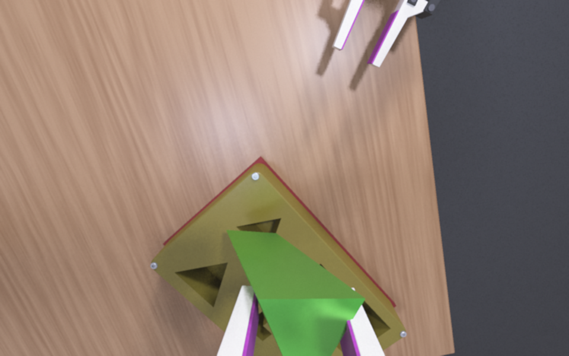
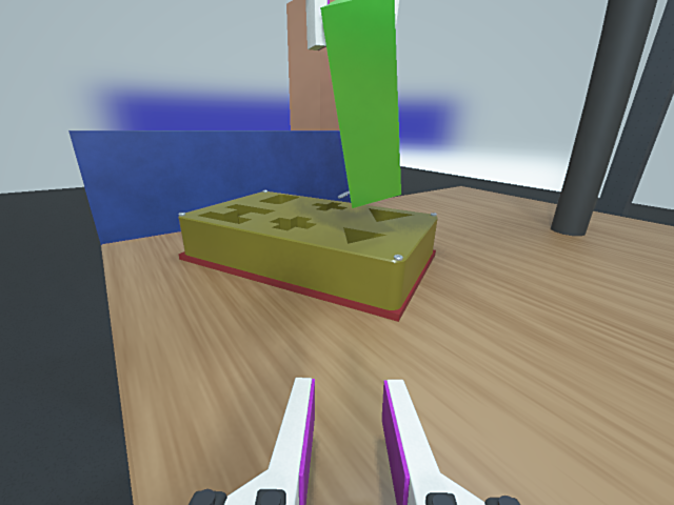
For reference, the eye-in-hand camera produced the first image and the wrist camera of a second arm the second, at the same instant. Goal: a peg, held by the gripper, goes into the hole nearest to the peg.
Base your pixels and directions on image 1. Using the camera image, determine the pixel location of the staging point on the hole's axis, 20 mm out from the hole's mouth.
(259, 244)
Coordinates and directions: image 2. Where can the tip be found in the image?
(372, 194)
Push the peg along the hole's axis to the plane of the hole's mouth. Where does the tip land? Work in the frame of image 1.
(255, 227)
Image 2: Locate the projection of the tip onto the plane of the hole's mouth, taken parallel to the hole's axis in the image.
(369, 237)
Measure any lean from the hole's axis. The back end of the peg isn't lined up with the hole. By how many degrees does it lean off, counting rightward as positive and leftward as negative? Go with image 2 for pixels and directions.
-9°
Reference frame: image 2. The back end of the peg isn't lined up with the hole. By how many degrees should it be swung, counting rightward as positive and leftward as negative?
+9°
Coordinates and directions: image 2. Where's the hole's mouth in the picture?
(359, 234)
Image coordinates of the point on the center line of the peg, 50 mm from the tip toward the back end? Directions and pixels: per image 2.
(365, 136)
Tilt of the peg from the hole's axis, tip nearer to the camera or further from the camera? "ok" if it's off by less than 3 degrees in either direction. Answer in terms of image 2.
further
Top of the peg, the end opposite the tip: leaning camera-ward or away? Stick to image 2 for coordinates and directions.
Camera-ward
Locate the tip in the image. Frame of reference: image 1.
(250, 246)
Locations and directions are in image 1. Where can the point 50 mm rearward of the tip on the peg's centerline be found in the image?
(263, 264)
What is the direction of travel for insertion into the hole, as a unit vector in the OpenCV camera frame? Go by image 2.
[-0.02, 0.92, 0.38]
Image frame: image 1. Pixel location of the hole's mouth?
(261, 234)
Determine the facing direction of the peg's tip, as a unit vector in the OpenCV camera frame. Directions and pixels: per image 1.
[-0.30, 0.00, 0.95]
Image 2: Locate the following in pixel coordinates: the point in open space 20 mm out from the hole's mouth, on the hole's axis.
(360, 213)
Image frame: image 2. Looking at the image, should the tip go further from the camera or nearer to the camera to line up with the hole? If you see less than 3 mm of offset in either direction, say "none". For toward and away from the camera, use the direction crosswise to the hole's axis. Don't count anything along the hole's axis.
further
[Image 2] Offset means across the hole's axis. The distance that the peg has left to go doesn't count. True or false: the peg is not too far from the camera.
True
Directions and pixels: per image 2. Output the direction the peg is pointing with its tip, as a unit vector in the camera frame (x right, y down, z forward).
[0.16, 0.73, 0.66]
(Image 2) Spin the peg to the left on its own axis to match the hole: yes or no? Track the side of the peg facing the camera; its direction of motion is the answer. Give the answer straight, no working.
no
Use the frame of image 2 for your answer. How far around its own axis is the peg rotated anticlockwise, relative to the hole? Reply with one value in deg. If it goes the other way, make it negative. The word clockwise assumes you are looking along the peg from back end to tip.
-21
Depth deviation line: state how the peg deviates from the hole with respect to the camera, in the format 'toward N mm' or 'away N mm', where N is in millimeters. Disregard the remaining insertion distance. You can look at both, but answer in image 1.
toward 6.2 mm
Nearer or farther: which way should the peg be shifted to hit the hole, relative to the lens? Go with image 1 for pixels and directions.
Farther
